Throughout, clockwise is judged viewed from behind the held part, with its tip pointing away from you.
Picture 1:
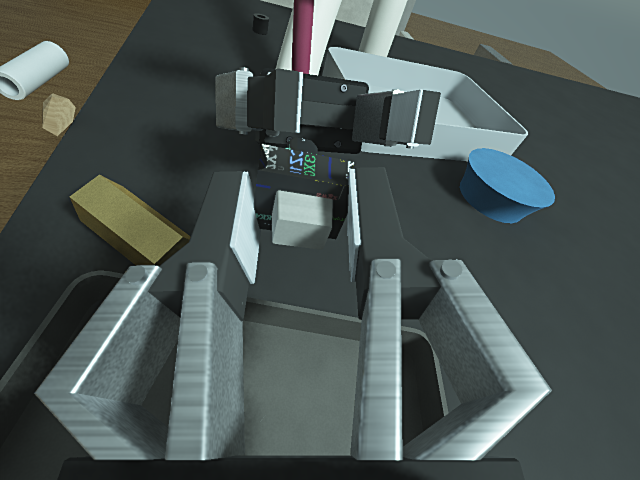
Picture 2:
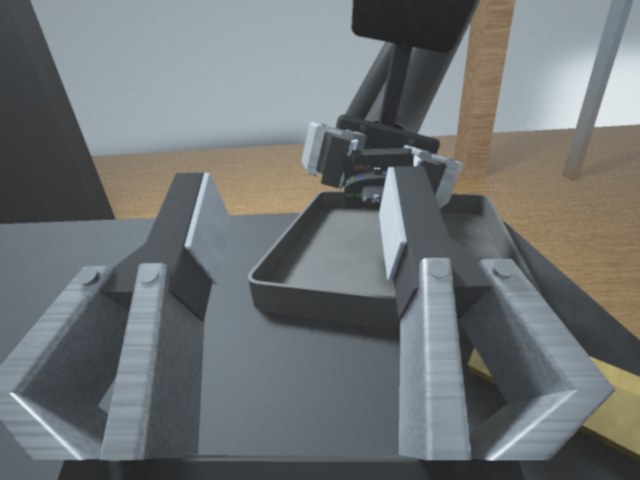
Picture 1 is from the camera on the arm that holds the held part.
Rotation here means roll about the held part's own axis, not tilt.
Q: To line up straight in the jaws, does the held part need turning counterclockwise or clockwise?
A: Counterclockwise

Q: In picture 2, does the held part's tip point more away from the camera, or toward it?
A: Toward

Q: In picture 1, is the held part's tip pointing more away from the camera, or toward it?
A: Away

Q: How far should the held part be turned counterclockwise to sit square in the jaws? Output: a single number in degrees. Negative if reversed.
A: 16
